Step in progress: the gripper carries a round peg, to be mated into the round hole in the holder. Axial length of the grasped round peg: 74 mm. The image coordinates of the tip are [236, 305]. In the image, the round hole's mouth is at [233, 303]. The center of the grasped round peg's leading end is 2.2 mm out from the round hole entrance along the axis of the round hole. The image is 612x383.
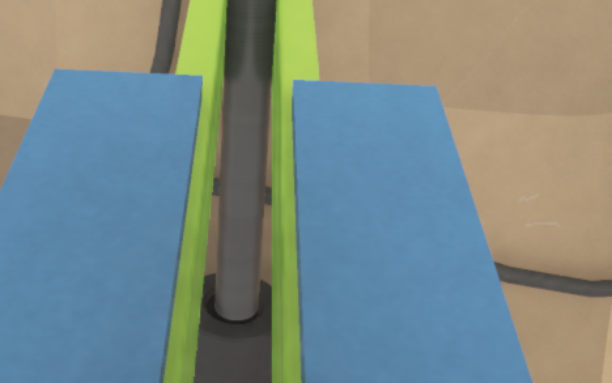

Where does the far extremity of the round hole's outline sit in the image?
[236, 287]
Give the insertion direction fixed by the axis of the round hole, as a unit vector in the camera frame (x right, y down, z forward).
[-0.15, 0.92, 0.36]
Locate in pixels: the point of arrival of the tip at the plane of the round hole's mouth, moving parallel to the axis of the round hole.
[234, 317]
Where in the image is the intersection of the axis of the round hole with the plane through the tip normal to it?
[235, 292]
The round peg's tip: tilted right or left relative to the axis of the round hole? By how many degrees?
Right, 5°
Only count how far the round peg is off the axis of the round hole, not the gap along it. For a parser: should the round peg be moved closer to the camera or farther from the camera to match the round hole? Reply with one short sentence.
It should be moved farther from the camera.
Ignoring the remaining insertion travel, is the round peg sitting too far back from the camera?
No.
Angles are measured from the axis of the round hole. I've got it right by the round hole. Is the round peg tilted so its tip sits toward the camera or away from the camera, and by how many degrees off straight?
Tip away from the camera, 2°
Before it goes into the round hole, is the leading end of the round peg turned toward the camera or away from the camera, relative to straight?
away
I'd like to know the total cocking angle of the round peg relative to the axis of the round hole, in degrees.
5°
